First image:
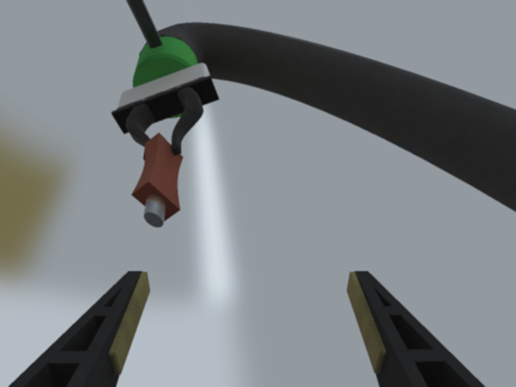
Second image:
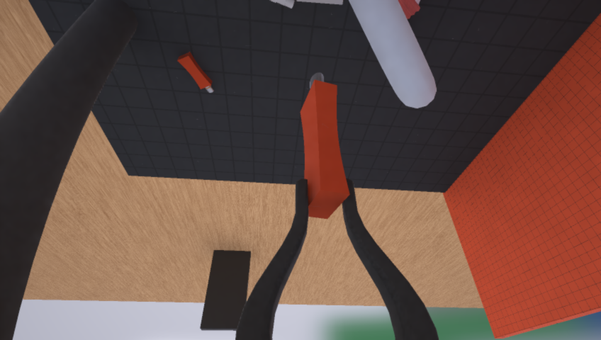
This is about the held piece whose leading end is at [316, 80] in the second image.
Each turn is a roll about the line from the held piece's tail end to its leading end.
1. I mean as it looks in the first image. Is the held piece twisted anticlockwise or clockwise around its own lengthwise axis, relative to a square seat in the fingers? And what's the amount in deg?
anticlockwise, 18 degrees
